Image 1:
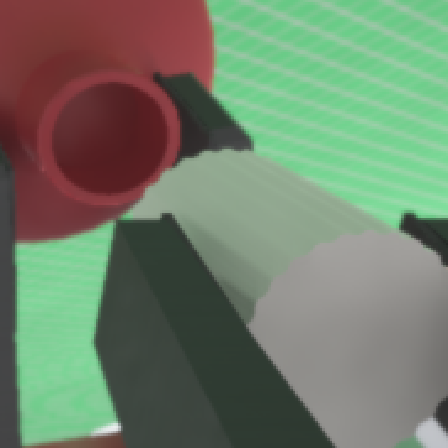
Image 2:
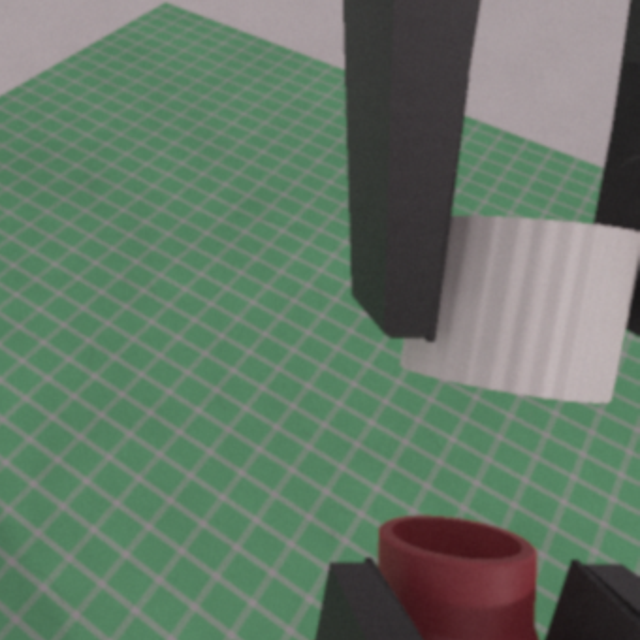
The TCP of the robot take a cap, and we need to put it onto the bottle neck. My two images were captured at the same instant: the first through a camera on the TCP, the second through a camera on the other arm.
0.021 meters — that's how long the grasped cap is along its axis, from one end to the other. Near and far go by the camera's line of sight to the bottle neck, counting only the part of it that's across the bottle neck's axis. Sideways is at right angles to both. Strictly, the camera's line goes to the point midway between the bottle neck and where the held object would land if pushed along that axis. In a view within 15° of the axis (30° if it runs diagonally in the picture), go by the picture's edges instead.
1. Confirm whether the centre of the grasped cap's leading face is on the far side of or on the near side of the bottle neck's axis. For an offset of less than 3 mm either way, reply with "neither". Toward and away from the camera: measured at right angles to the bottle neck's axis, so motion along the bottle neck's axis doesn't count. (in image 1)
Far side
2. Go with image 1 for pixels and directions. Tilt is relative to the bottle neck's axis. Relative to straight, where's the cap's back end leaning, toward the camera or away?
It's leaning away from the camera.
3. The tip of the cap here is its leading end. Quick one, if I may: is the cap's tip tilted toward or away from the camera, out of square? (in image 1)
Toward
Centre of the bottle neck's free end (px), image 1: (110, 138)
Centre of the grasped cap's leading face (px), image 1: (216, 247)
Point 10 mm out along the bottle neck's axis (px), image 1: (140, 166)
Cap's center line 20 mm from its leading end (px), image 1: (346, 343)
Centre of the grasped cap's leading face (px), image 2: (498, 381)
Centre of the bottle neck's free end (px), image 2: (454, 537)
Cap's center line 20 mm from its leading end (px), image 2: (525, 234)
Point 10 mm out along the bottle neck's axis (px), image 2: (456, 469)
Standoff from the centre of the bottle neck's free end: 23.6 mm
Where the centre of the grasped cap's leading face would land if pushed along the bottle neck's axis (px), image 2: (492, 549)
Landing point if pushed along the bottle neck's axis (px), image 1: (131, 169)
